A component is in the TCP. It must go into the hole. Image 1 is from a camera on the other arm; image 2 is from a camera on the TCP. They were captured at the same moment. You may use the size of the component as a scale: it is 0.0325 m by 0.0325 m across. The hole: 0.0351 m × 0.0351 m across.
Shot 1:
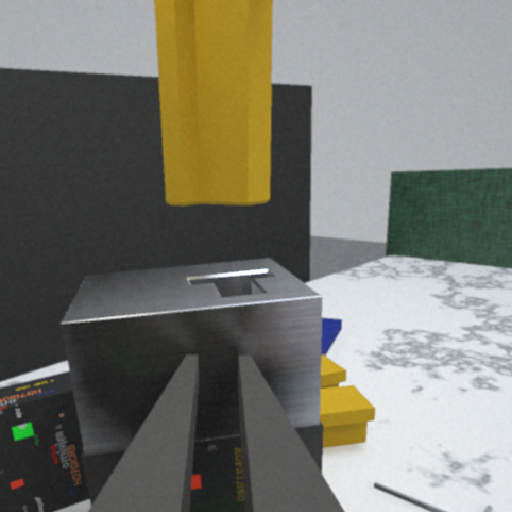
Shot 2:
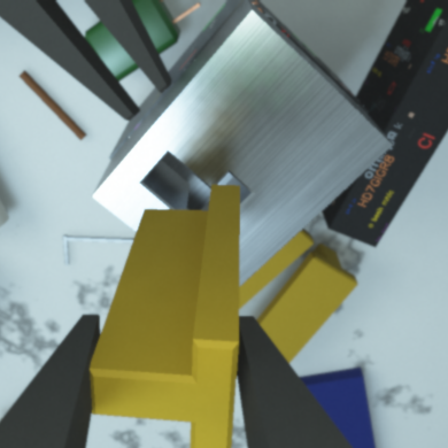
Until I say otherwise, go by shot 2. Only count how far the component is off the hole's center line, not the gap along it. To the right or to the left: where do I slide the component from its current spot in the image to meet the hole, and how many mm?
To the left, 2 mm
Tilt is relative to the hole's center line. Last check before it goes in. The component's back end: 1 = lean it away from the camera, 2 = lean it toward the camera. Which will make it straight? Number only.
2
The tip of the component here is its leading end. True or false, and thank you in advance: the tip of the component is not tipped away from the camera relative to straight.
True
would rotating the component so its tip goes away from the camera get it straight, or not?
yes
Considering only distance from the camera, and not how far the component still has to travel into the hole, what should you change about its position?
Move it farther from the camera
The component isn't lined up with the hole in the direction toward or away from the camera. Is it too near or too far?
Too near
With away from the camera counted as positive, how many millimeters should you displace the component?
1 mm
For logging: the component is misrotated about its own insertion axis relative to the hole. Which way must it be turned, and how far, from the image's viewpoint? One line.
clockwise 40 degrees
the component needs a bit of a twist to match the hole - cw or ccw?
cw
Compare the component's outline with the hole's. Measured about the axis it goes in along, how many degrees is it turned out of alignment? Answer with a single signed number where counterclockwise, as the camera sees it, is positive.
+40 degrees
